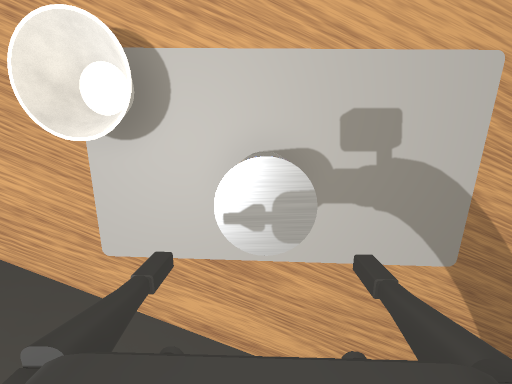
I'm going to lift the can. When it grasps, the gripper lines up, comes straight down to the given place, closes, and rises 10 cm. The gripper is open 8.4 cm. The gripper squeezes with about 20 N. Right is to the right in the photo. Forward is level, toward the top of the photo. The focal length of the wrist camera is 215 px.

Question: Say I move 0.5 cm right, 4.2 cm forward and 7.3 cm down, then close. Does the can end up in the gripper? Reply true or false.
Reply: false

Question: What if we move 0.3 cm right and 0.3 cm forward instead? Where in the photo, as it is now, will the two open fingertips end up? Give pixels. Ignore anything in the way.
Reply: (178, 253) and (359, 256)
